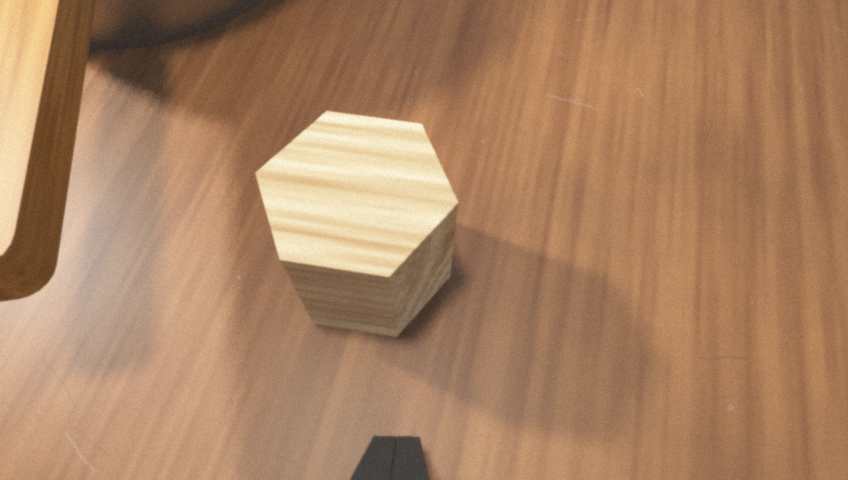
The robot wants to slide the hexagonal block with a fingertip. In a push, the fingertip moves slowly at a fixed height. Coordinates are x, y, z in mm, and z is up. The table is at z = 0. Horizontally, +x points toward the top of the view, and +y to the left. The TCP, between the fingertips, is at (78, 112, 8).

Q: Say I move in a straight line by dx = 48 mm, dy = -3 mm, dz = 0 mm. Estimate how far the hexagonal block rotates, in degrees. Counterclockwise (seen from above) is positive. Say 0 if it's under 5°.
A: 19
